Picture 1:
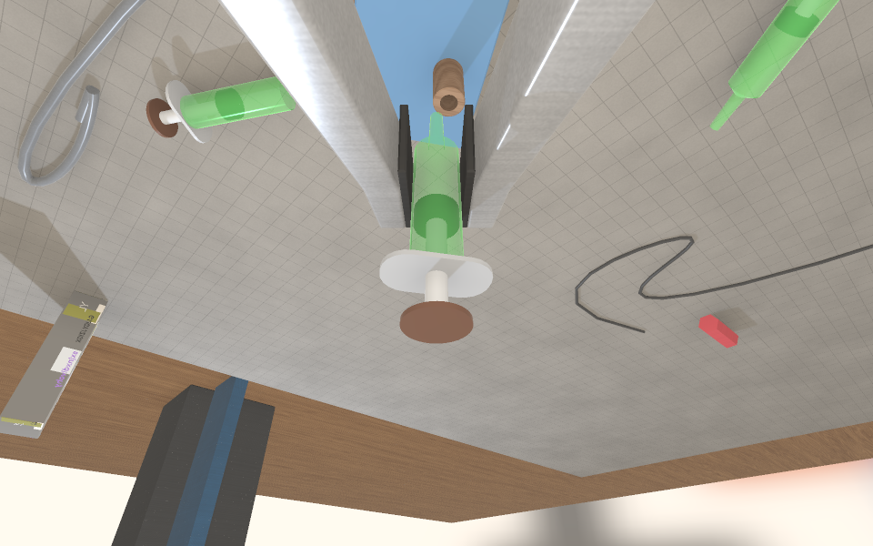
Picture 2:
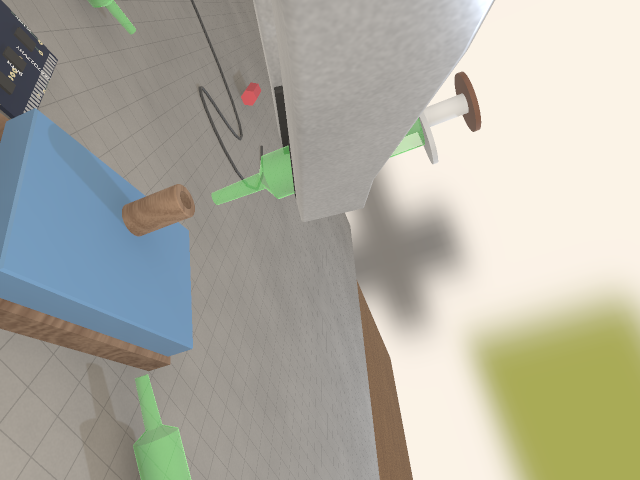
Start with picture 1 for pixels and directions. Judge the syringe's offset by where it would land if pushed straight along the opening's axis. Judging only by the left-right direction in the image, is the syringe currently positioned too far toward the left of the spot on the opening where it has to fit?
Yes
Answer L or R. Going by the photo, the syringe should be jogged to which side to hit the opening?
R
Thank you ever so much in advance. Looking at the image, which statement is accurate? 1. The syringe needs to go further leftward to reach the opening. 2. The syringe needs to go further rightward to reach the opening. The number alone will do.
2
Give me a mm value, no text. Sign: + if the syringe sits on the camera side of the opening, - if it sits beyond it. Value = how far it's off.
2
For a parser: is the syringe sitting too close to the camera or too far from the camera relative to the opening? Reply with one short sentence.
It is too close to the camera.
